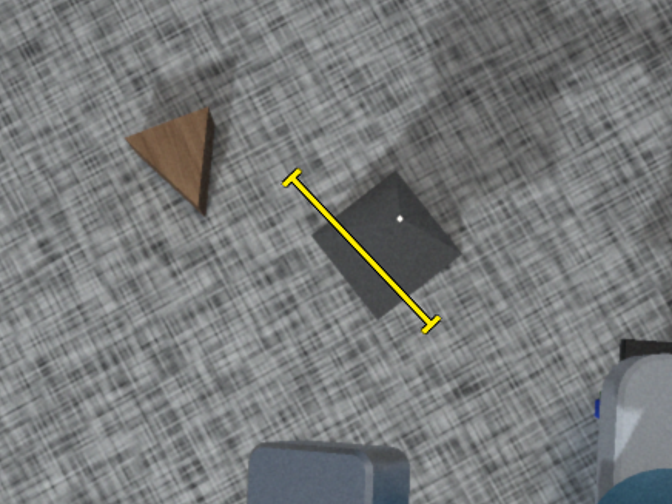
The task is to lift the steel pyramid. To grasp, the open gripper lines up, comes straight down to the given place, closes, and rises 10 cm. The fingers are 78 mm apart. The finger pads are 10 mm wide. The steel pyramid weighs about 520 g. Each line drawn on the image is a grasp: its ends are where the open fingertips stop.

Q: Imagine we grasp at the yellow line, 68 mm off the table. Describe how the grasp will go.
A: The fingers miss it, and close on air.
